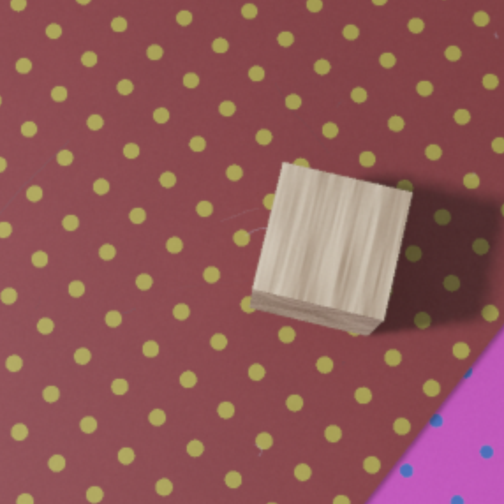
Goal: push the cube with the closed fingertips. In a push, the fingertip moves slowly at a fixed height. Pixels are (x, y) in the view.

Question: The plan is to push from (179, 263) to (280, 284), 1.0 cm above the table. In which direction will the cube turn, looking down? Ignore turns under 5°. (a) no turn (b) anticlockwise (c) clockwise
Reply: b
